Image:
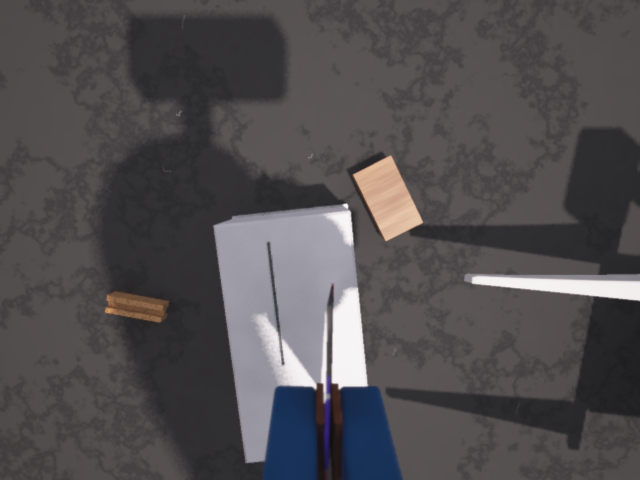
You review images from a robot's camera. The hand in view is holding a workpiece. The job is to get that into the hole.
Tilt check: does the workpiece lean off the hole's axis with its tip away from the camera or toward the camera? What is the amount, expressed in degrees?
away, 9°

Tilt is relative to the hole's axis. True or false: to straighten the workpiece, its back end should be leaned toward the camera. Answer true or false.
false

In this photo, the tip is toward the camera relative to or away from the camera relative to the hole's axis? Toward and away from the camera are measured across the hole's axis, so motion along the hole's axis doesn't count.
away

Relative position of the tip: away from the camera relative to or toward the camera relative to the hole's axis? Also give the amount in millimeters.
away, 11.1 mm

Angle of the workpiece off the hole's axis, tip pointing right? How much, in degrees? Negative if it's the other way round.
+3

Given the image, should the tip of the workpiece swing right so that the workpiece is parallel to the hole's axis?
no

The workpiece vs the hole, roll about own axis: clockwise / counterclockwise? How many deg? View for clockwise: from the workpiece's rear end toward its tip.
clockwise, 7°

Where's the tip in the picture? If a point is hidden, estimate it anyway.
(331, 351)

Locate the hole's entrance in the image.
(275, 305)

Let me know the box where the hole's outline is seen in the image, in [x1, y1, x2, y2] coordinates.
[266, 244, 284, 363]

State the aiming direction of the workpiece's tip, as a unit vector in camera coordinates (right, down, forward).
[0.04, 0.05, 1.00]

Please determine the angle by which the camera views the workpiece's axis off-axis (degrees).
12°

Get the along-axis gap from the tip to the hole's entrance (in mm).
14.9 mm

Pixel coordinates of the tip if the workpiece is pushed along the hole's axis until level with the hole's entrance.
(331, 338)
